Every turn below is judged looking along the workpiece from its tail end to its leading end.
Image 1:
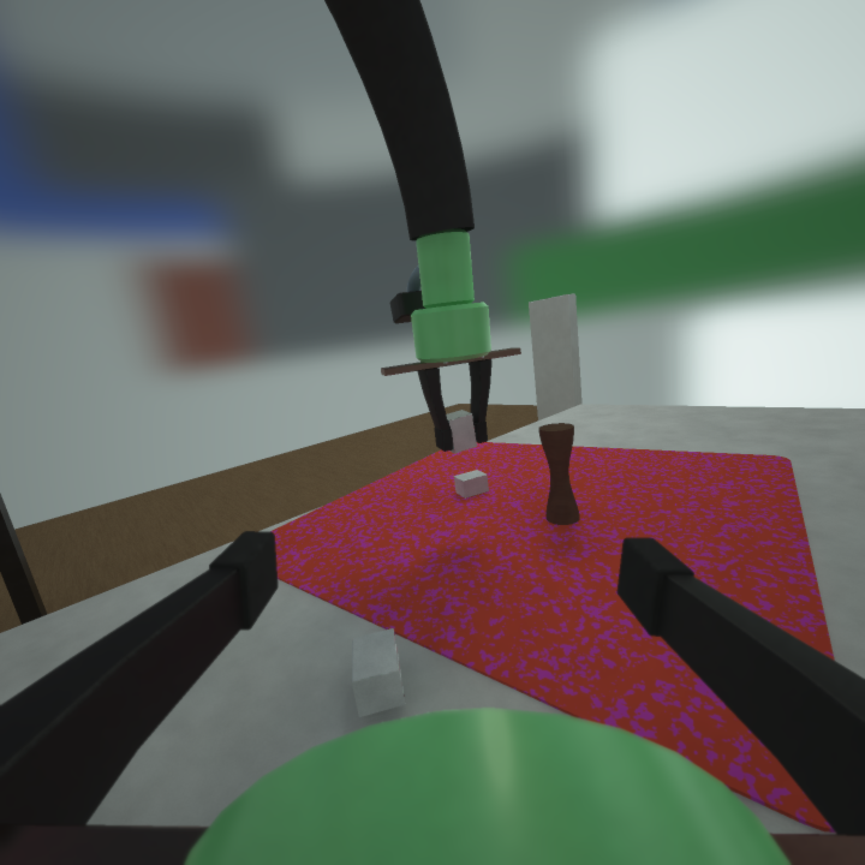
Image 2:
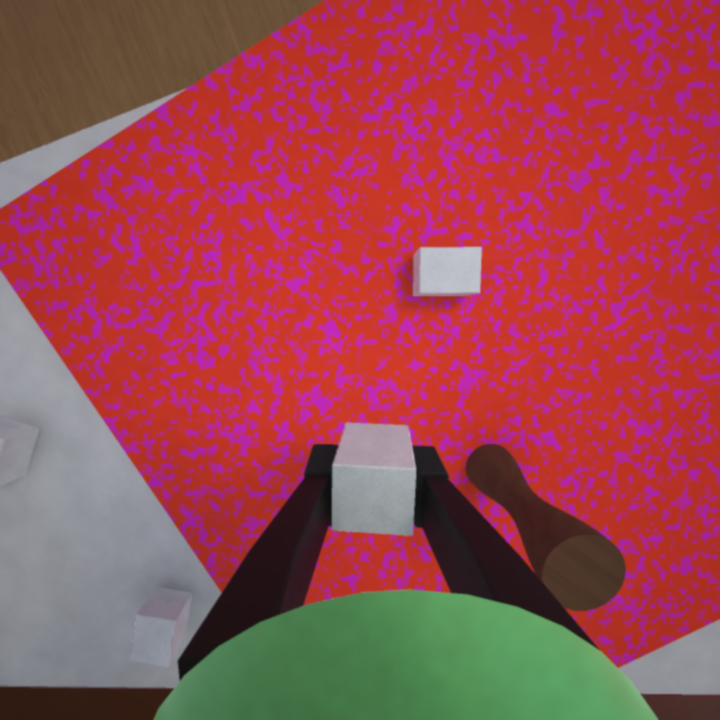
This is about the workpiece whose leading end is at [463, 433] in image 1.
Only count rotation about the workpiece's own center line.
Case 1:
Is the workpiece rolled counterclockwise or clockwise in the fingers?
clockwise
